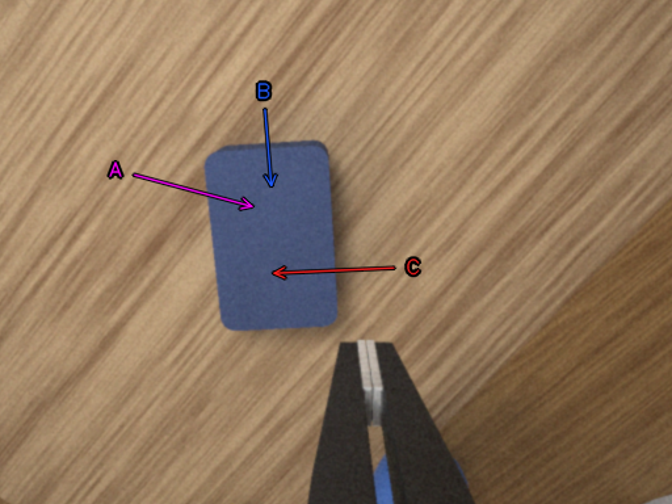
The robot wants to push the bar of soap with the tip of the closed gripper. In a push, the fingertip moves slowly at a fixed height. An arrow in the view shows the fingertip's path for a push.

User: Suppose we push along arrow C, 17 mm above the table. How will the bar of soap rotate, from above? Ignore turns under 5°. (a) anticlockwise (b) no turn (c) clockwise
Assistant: c
